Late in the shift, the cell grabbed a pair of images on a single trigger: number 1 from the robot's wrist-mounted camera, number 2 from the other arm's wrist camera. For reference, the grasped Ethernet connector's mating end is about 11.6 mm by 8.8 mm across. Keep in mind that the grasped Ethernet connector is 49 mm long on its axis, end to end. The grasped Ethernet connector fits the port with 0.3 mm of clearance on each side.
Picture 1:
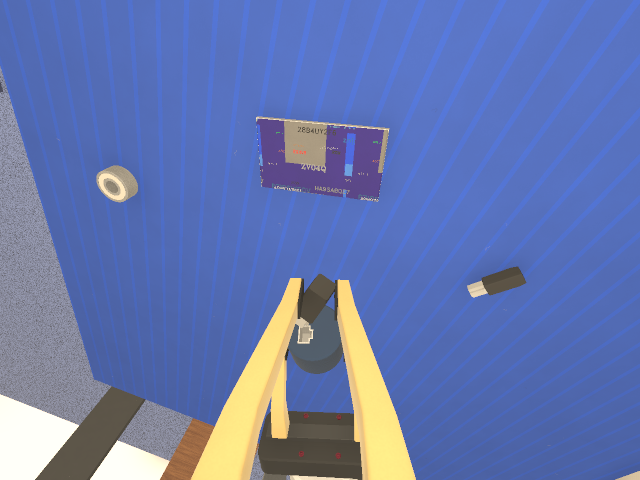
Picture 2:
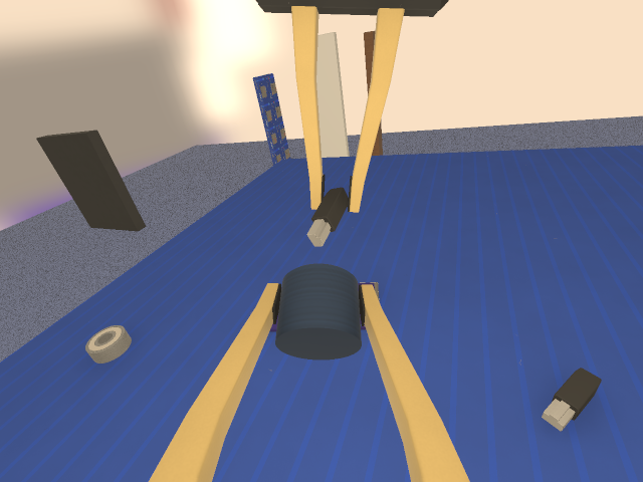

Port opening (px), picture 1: (304, 334)
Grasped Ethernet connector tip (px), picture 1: (302, 319)
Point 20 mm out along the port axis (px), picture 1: (301, 324)
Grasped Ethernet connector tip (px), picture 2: (314, 240)
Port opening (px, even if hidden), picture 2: (308, 280)
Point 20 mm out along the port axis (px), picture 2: (310, 254)
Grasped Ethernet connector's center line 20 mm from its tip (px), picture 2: (325, 220)
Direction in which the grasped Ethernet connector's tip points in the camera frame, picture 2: [-0.37, 0.71, -0.59]
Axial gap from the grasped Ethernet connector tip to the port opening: 30.7 mm
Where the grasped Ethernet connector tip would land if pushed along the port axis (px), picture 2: (312, 280)
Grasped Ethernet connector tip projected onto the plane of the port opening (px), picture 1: (307, 335)
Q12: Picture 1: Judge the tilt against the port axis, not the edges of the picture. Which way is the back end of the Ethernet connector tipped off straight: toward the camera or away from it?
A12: The back end is tipped toward the camera.
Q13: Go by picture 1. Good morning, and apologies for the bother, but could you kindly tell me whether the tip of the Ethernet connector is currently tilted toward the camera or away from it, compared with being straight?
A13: Away
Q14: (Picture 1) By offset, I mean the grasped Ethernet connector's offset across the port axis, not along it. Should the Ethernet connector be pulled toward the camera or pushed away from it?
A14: pushed
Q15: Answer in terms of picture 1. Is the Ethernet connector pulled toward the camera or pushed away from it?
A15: pulled
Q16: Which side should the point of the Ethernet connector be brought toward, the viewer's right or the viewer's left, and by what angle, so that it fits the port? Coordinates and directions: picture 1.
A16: The viewer's right, 20°
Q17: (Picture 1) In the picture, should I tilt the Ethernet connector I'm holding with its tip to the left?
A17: No
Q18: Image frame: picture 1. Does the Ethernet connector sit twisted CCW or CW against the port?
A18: It sits twisted 28° CW.
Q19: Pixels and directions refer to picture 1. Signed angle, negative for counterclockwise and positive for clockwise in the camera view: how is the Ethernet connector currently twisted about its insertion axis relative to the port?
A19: 28°
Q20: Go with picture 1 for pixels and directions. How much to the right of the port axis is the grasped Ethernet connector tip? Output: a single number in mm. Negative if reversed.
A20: 2.0
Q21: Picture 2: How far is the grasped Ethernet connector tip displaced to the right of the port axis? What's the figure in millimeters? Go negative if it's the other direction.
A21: 2.3
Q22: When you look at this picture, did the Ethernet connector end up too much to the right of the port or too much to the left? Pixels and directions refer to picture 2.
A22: right
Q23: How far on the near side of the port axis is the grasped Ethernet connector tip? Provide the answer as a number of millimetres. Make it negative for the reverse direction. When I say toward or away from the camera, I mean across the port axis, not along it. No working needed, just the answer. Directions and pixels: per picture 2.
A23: 0.8
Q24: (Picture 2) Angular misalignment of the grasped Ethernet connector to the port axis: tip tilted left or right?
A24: Left
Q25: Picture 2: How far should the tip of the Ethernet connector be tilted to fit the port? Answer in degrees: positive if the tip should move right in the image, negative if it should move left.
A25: +21°
